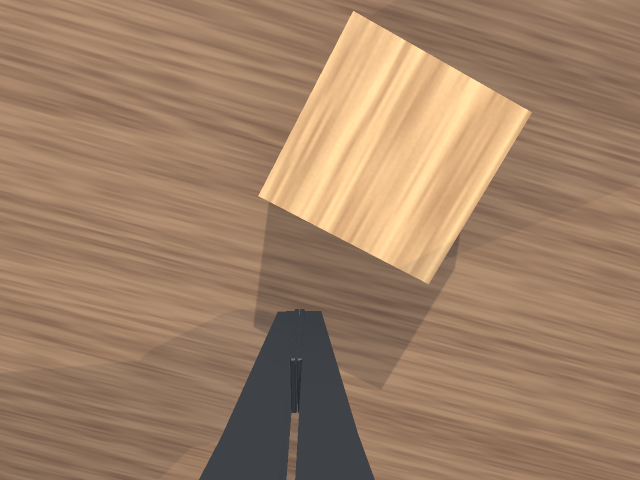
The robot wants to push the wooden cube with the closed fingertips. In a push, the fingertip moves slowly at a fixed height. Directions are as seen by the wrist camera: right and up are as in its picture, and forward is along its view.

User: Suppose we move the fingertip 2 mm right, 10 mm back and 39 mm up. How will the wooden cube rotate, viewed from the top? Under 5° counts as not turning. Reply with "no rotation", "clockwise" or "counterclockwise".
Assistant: clockwise
